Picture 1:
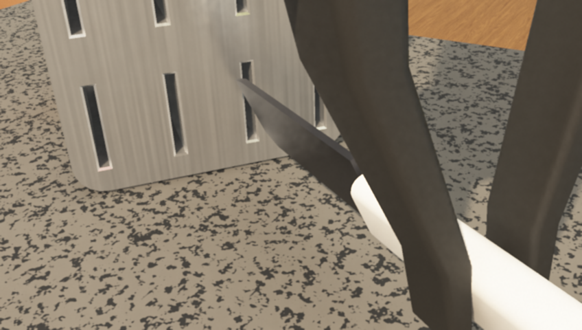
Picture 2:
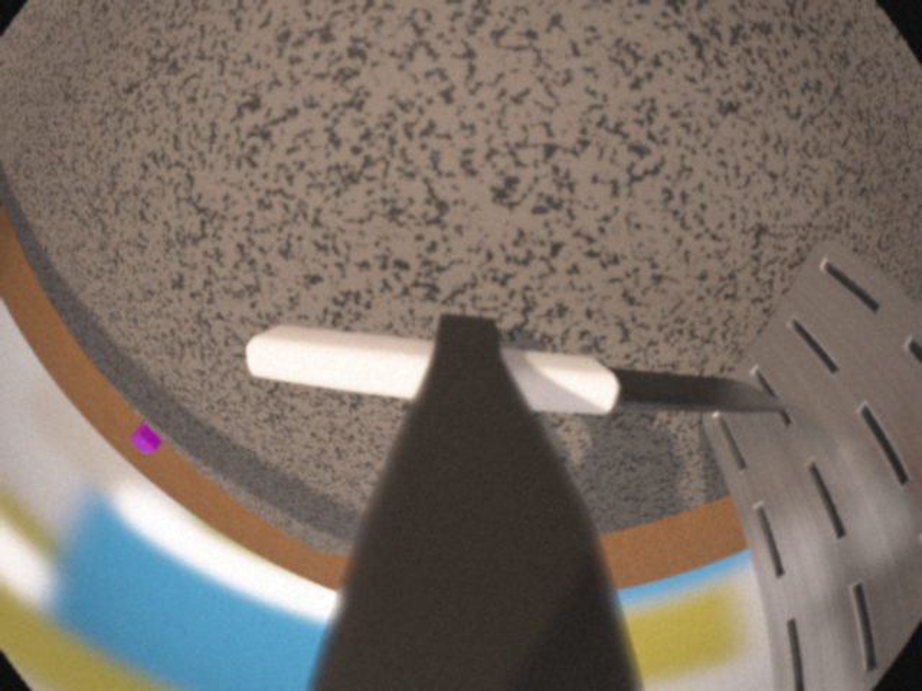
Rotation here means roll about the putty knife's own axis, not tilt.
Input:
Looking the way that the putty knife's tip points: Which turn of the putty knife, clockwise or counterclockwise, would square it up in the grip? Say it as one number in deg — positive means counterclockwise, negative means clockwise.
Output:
-19

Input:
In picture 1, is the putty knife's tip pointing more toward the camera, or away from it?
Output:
away

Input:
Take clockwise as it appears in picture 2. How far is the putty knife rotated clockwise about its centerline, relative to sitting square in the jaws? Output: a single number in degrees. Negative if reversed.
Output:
-19

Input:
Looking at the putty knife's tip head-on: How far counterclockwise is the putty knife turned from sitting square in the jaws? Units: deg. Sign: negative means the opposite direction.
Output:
-19
